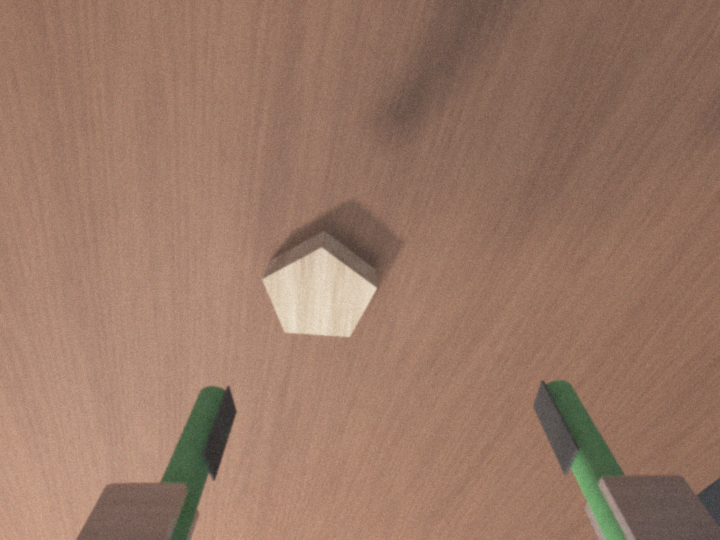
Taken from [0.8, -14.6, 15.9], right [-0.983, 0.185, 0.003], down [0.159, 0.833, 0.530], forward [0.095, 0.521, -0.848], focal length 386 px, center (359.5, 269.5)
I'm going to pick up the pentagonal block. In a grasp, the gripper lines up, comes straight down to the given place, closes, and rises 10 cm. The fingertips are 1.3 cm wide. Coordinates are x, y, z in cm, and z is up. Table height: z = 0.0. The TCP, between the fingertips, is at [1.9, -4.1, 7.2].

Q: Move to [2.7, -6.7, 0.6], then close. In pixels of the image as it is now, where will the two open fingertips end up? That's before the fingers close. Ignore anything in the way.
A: [236, 242] and [463, 238]

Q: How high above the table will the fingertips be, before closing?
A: 0.6 cm

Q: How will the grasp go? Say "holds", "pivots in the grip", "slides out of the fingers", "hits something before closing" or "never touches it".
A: slides out of the fingers

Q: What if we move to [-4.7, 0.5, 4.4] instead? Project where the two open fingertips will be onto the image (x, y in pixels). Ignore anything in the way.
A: [429, 397] and [660, 393]

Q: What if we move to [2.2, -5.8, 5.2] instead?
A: [225, 323] and [510, 317]

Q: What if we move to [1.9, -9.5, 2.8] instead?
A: [213, 203] and [497, 197]

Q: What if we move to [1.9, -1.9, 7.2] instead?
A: [254, 437] and [533, 433]

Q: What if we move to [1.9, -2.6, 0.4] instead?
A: [280, 309] and [482, 305]

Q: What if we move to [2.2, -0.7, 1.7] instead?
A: [283, 355] and [485, 352]

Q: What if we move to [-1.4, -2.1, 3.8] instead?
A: [344, 355] and [582, 350]
